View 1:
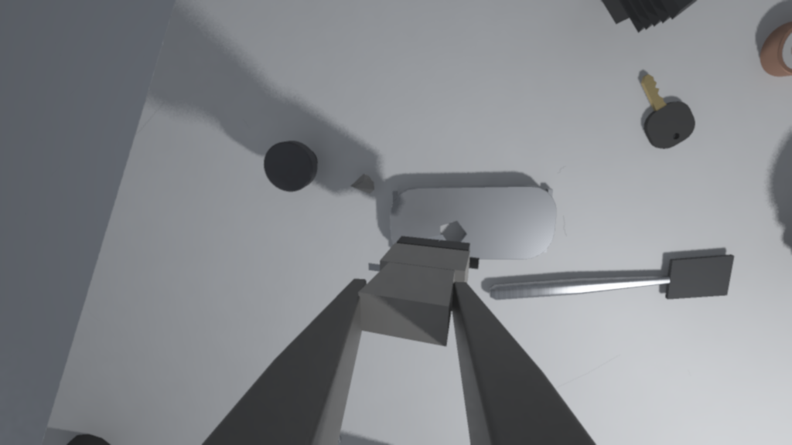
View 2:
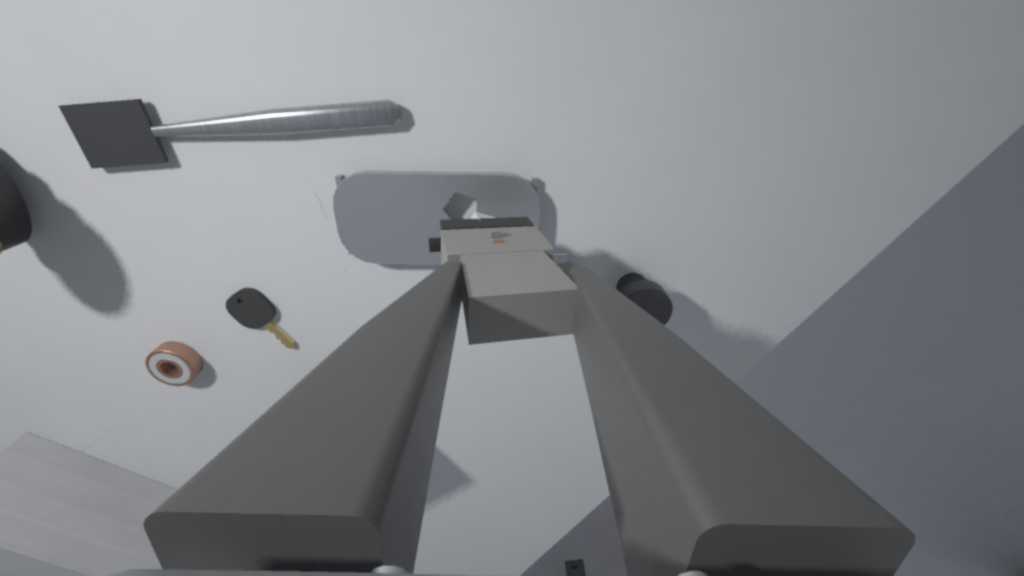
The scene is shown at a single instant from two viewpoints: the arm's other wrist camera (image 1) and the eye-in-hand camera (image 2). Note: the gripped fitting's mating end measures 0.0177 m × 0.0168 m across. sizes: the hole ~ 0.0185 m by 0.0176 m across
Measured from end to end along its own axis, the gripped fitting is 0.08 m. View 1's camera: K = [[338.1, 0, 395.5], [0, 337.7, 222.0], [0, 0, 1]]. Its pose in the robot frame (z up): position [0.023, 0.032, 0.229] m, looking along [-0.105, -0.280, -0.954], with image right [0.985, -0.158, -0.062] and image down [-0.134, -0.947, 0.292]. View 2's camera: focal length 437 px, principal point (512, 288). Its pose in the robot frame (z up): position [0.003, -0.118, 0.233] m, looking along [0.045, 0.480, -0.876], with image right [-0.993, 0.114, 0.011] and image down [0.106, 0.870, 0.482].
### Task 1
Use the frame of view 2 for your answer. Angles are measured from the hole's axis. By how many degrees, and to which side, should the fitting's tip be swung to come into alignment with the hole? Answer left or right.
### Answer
13 degrees, right

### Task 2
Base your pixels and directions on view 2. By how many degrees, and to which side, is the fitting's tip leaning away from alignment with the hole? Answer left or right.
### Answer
13 degrees, left

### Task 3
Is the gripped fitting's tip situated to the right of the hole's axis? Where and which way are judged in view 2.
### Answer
Yes

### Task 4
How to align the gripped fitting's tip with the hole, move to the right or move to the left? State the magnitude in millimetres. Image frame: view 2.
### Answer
11.1 mm left
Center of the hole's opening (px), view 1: (452, 234)
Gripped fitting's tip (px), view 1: (437, 247)
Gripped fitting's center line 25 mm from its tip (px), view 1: (429, 263)
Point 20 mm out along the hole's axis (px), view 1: (455, 244)
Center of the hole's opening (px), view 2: (461, 210)
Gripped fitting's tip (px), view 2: (480, 228)
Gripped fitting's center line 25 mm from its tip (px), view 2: (490, 249)
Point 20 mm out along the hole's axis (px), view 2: (457, 223)
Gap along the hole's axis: 25.8 mm
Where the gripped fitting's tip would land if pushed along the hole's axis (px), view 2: (483, 211)
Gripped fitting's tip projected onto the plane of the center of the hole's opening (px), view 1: (435, 233)
